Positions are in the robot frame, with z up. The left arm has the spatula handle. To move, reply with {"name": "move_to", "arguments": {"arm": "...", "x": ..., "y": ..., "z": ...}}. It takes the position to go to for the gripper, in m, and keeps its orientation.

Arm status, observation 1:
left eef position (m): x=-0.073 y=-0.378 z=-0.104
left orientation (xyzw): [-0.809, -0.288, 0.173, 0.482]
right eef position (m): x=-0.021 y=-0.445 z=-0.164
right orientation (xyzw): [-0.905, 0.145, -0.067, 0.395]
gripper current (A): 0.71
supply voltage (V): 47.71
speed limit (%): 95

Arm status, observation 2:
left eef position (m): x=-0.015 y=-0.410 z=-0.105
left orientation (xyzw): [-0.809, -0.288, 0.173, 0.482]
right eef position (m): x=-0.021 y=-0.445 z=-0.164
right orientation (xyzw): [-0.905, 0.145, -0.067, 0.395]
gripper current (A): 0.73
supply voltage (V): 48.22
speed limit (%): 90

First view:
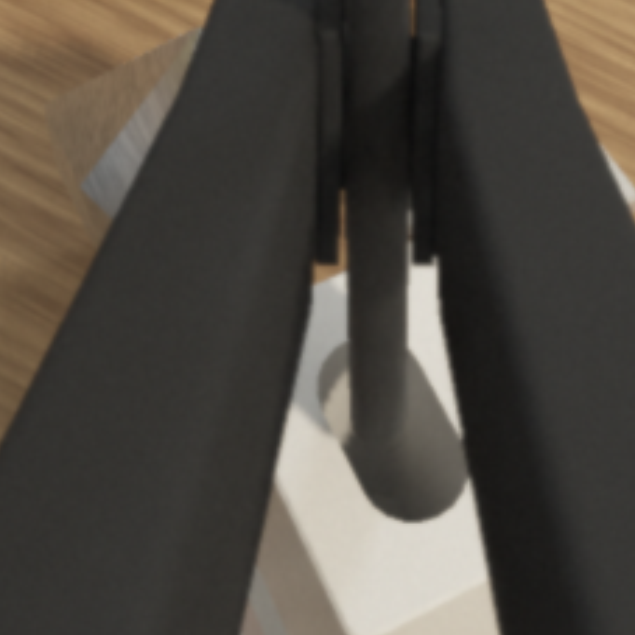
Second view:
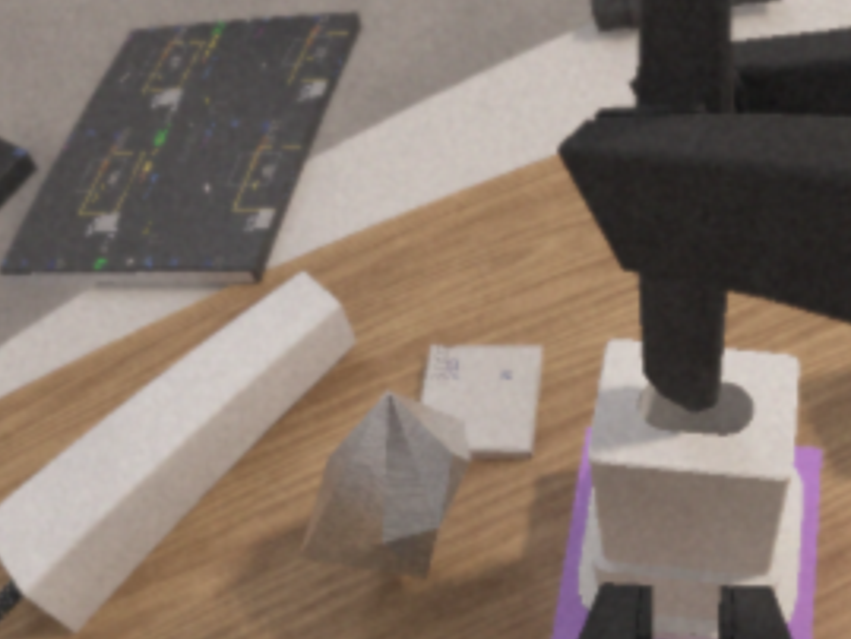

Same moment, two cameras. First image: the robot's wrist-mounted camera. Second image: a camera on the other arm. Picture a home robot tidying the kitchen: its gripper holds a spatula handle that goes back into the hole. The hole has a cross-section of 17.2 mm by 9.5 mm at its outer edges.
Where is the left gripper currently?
x=-0.015 y=-0.410 z=-0.105
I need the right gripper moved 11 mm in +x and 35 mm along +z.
{"name": "move_to", "arguments": {"arm": "right", "x": -0.010, "y": -0.445, "z": -0.129}}
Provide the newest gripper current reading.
0.73 A
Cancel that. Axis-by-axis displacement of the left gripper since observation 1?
x=0.058 y=-0.032 z=-0.001
